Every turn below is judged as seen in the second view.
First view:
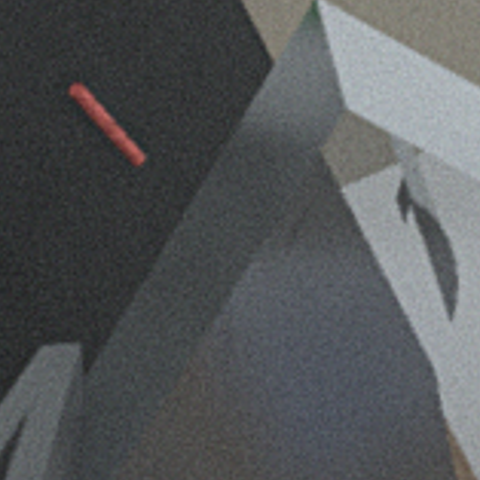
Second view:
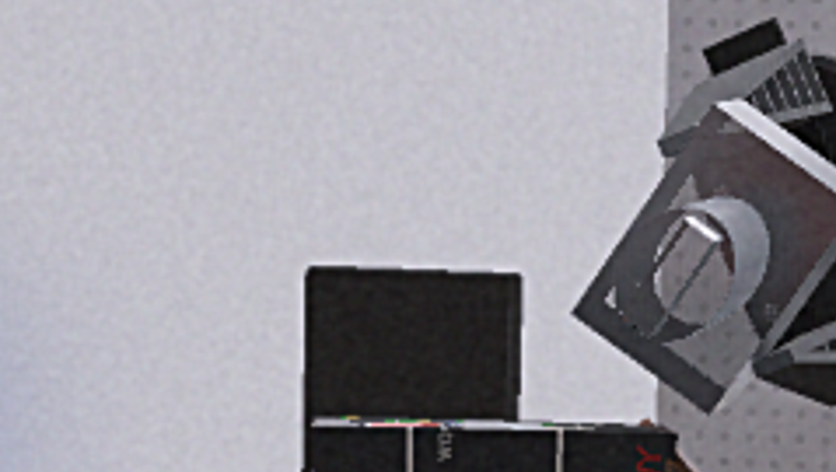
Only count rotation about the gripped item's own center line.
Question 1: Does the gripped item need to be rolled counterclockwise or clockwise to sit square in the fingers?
clockwise
